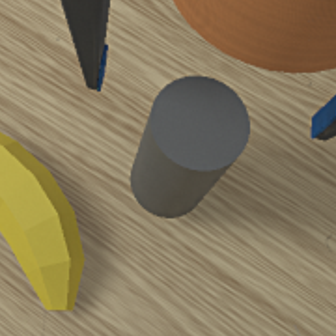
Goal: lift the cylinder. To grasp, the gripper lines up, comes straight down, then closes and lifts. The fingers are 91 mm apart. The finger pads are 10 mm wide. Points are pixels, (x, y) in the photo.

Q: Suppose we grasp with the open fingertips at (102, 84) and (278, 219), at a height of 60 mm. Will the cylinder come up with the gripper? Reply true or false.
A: true
